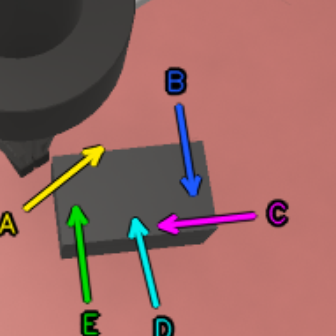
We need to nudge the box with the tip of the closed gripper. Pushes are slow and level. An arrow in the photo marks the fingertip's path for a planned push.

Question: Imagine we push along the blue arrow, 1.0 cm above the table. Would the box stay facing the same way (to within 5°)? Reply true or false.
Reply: false
